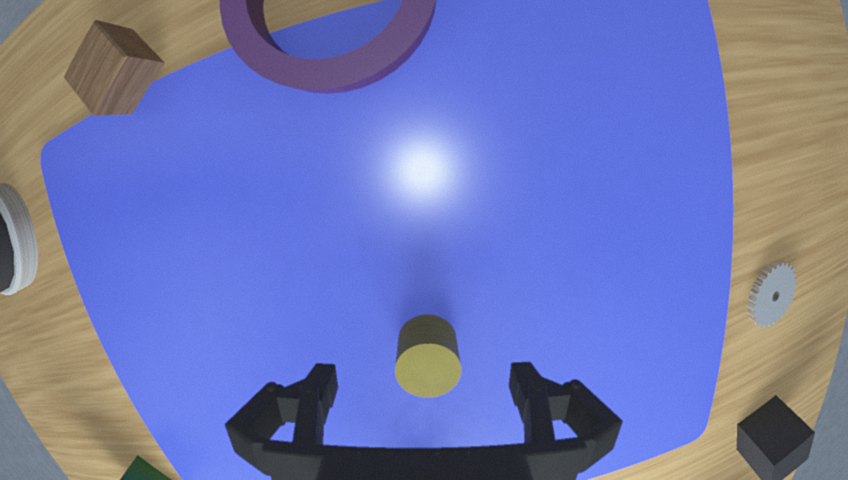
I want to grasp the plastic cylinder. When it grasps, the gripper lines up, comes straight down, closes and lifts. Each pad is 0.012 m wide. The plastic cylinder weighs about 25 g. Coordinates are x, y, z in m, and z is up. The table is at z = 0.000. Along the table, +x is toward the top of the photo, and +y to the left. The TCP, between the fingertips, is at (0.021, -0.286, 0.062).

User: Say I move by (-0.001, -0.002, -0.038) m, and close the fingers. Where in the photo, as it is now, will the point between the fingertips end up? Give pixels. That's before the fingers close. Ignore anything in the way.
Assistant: (426, 334)

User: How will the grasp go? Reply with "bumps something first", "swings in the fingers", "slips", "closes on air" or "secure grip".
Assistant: slips

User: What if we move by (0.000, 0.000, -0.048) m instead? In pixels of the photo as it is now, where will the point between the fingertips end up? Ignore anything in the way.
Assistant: (422, 323)

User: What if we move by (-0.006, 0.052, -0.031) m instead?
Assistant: (318, 349)

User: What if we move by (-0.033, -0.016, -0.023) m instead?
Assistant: (455, 403)

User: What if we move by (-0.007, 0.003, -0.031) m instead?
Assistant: (416, 352)

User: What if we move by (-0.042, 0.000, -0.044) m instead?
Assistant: (422, 392)

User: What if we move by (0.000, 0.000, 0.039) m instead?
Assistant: (423, 440)

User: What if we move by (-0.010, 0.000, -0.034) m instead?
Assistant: (422, 354)
